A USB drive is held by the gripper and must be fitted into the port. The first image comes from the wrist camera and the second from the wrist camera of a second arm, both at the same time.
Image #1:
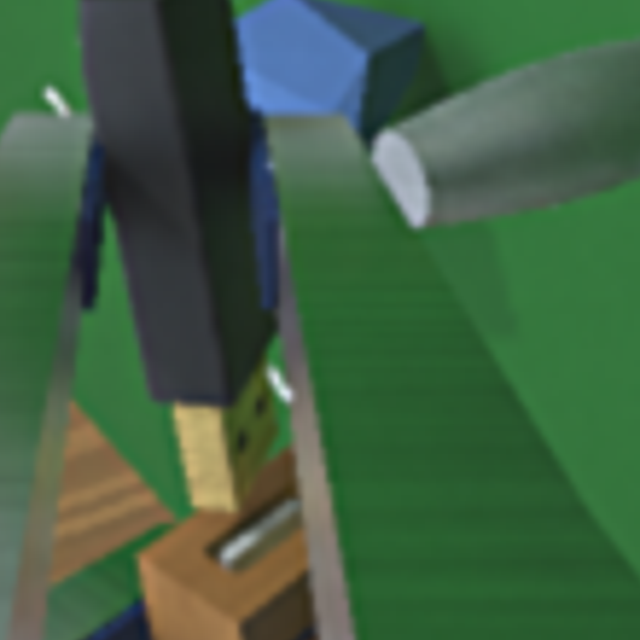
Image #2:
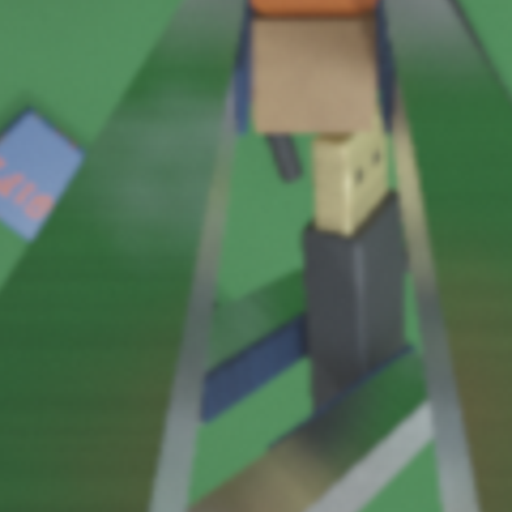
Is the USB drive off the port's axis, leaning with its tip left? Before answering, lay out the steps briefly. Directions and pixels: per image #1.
Tip at (237, 470)
30 mm back along its center line: (186, 186)
If it were straight, that would be at (197, 191)
The difference has a component of 10.5 px left
At about 11.85 px/mm, that's 10.5 / 11.85 = 0.9 mm
Its rear end leans asin(0.9 / 30) = 2° that way, so its tip points right
=> No

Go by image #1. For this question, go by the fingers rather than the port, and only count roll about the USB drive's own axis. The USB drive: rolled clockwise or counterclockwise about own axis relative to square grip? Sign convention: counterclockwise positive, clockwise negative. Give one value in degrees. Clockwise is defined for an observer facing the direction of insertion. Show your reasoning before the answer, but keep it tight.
Across its tip, its midline runs from (215, 467) to (260, 472)
Square in the fingers, that would run from (213, 473) to (261, 466)
So it's rolled about 22° clockwise
=> -22

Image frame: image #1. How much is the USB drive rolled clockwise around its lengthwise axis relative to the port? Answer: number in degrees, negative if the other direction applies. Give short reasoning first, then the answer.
Across its tip, its midline runs from (215, 467) to (260, 472)
Matched to the port, that would run from (221, 461) to (254, 479)
So it's rolled about 26° counterclockwise
=> -26

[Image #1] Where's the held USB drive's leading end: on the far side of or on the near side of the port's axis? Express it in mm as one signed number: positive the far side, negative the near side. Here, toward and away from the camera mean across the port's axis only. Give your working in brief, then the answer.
Image #1: tip at (237, 470), port at (268, 526)
Image #2: tip at (349, 121), port at (314, 94)
Let g be the gap along the axis, d the offset away from image #1's camera, and s the offset to the right in image #1
s ≈ -2.1 mm
In image #1 it looks 5.4 mm out along the axis: 0.75 g + 0.66 d + 0.01 s = 5.4
In image #2 it looks 3.3 mm out along the axis: 0.92 g - 0.25 d - 0.31 s = 3.3
Solving: g = 3.9 mm, d = 3.8 mm
=> 3.8

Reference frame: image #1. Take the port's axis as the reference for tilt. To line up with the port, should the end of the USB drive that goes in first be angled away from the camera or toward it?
away

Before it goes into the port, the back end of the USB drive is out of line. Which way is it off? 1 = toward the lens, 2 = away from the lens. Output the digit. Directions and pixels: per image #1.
2

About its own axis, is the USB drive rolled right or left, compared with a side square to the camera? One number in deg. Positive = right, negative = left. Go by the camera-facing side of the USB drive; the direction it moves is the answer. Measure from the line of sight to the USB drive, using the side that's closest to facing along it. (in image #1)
-26
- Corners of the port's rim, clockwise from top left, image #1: (199, 550), (295, 479), (335, 502), (238, 576)
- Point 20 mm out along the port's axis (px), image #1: (244, 348)
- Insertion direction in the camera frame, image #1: [0.12, 0.87, 0.47]
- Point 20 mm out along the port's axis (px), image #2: (314, 241)
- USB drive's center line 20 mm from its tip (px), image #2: (355, 264)
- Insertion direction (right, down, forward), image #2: [0.00, -0.95, -0.32]
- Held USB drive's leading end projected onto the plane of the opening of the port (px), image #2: (349, 92)
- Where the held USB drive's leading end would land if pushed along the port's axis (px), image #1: (242, 502)
